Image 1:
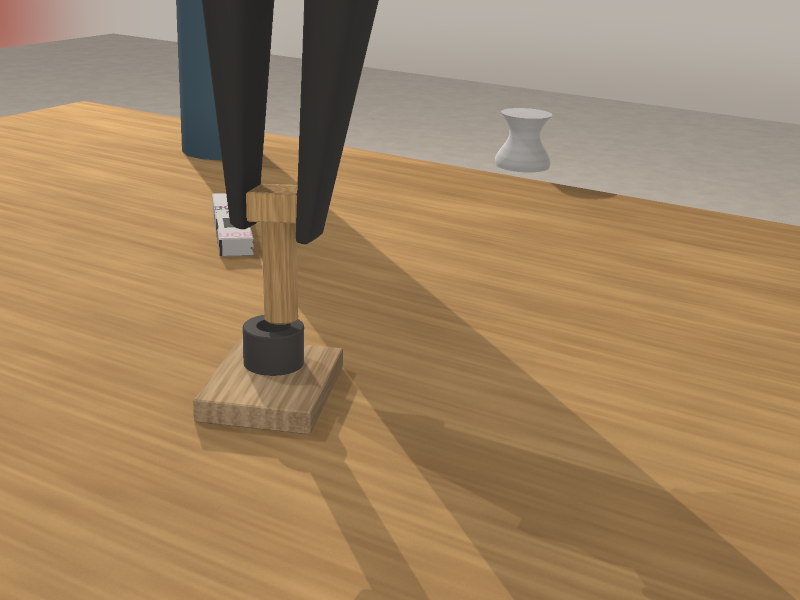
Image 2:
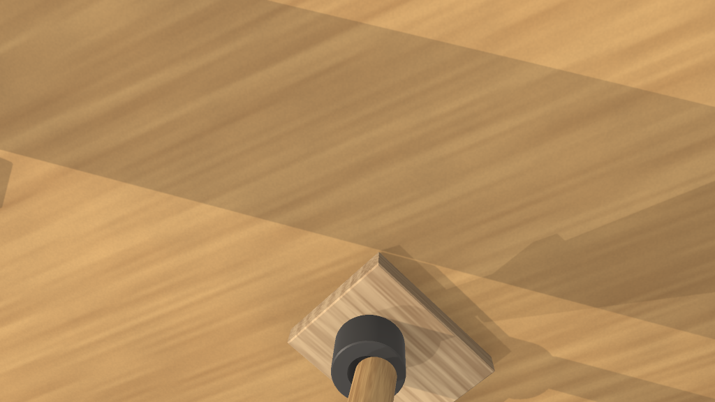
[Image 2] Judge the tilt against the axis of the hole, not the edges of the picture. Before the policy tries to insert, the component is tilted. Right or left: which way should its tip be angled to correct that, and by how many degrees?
Left, 5 degrees
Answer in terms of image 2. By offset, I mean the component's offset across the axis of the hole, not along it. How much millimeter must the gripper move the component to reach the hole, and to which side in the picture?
2.2 mm to the left
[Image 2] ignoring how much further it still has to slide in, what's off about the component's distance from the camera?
it's too close
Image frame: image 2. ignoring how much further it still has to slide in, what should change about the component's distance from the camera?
make it farther
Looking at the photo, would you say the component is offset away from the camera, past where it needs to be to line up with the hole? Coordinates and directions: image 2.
No
